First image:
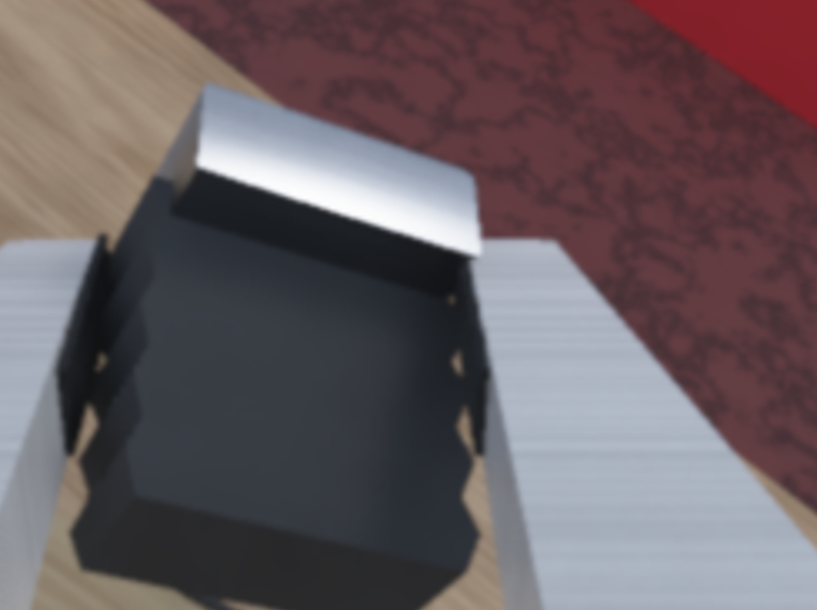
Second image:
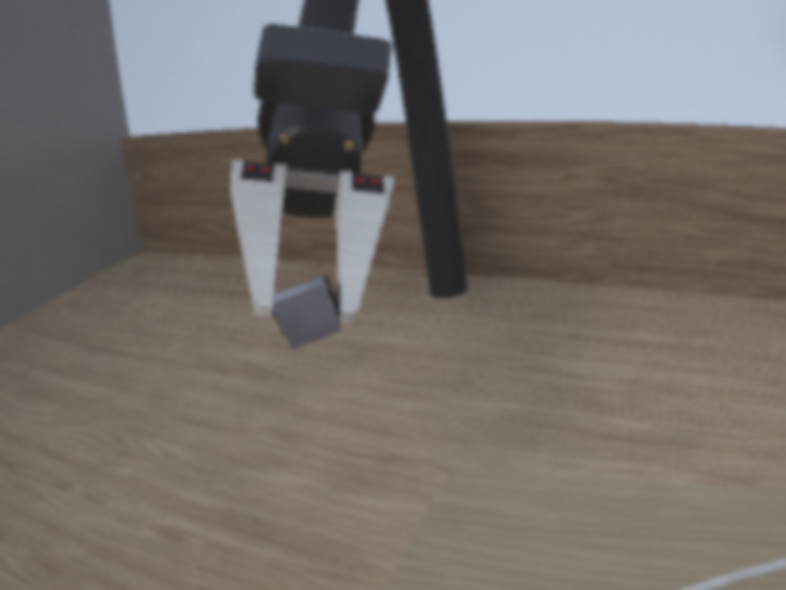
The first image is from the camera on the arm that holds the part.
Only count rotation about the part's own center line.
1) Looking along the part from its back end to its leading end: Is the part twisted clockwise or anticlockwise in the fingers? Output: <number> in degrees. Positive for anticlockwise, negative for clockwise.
-25.7
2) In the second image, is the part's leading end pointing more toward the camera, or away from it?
Toward
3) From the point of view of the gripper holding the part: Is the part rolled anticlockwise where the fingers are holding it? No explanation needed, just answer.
No
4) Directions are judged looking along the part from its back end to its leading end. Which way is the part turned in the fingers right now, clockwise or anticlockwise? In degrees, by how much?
Clockwise, 25.7 deg
